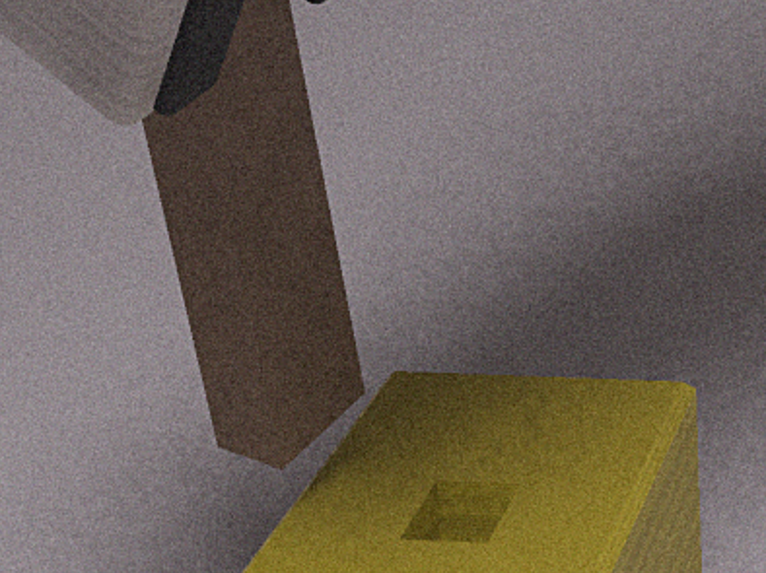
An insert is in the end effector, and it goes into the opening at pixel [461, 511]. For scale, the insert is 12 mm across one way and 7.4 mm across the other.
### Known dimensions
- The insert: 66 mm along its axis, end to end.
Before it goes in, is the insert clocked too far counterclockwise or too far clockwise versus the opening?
clockwise
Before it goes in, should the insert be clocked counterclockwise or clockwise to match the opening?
counterclockwise
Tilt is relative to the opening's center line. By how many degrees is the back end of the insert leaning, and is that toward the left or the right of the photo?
6°, toward the left.
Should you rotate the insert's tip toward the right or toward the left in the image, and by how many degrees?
Toward the left, 6°
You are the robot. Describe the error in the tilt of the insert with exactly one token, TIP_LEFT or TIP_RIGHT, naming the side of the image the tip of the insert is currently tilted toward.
TIP_RIGHT
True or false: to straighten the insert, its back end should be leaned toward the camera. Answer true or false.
false
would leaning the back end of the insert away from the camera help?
yes
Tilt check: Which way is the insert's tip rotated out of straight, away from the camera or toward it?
The tip is rotated 15° away from the camera.
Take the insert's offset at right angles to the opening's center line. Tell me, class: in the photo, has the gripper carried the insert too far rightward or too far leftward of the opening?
It has carried it too far leftward.
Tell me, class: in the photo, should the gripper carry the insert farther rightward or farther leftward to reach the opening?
It should carry it farther rightward.
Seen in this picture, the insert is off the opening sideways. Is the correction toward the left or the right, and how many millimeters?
Toward the right, 14.6 mm
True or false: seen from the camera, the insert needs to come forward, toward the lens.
True
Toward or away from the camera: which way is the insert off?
Away from the camera
